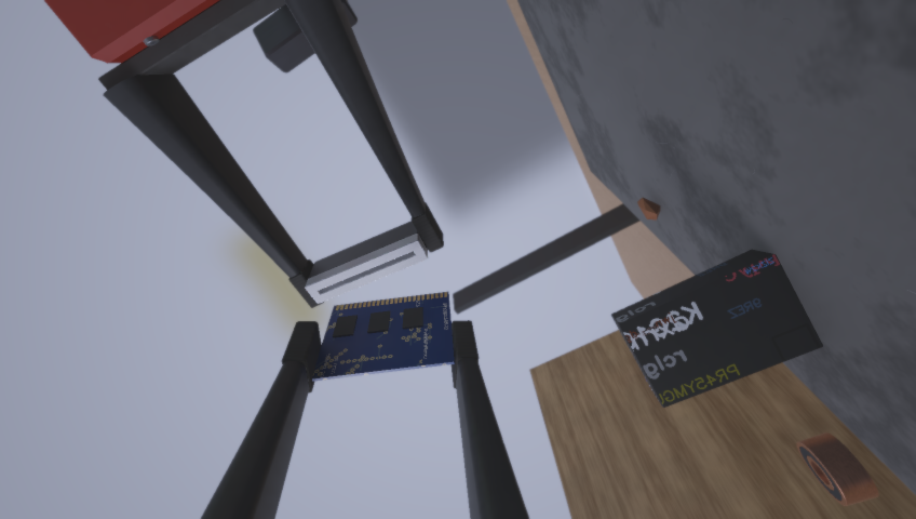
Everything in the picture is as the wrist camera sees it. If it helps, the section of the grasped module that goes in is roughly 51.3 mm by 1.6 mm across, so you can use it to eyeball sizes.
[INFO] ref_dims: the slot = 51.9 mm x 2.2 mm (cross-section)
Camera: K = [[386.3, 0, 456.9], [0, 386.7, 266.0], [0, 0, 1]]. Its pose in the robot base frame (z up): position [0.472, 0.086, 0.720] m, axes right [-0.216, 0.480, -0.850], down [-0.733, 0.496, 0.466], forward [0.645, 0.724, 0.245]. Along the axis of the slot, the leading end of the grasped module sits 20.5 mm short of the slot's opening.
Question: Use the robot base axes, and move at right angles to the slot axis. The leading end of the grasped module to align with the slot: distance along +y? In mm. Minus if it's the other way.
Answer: -7.7
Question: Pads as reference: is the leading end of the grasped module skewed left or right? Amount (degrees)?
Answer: 2 deg right
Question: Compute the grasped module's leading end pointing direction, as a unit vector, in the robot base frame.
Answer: [0.95, 0.30, 0.01]
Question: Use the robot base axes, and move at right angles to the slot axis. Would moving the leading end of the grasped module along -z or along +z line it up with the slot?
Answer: +z
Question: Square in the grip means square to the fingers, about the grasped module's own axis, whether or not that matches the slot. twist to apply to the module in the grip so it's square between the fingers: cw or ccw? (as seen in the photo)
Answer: cw
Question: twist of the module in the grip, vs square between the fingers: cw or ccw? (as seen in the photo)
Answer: ccw
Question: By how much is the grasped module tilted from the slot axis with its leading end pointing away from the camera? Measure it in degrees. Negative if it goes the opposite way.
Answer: -1
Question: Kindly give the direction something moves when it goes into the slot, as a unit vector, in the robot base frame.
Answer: [0.96, 0.29, 0.04]
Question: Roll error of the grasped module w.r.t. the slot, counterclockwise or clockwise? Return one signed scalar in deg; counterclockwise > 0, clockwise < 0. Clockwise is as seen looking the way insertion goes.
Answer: -17
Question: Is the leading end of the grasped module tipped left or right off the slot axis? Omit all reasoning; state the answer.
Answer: right
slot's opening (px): (365, 273)
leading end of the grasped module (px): (391, 299)
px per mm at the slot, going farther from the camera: 1.7
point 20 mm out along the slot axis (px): (361, 298)
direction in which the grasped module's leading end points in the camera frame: [-0.07, -0.55, 0.83]
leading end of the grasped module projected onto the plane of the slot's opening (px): (393, 274)
